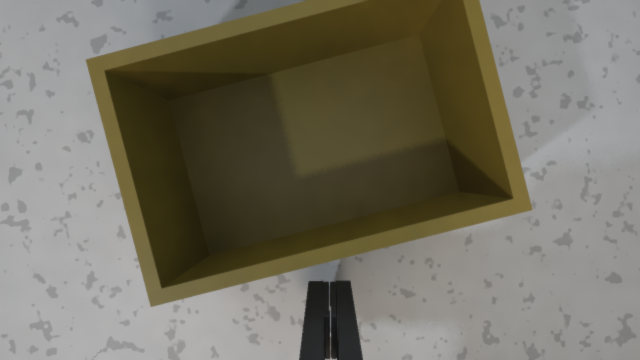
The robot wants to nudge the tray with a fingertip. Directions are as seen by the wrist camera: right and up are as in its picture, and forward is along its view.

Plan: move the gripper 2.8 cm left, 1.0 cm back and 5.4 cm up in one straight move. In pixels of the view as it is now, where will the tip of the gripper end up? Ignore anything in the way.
[243, 144]

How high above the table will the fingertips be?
2.2 cm

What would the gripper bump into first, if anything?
The tray
